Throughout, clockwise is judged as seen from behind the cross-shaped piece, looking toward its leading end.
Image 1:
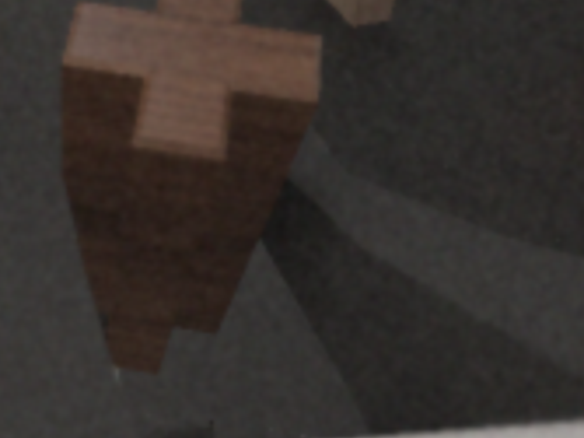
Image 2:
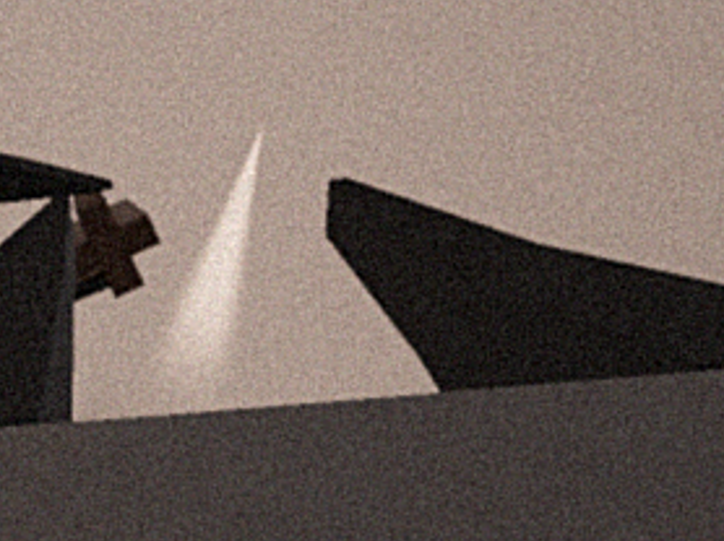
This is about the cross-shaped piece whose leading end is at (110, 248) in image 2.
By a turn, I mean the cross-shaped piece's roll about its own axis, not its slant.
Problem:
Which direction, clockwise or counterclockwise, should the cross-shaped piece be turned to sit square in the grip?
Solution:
counterclockwise

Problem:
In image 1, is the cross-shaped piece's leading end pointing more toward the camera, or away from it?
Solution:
away

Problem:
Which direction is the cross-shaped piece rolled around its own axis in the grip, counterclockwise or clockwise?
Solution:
clockwise
